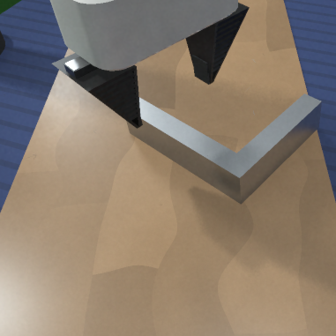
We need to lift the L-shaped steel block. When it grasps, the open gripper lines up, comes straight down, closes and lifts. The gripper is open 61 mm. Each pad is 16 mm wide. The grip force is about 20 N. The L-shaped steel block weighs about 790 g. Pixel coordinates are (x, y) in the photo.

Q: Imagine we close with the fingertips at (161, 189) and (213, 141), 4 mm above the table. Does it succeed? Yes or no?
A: Yes
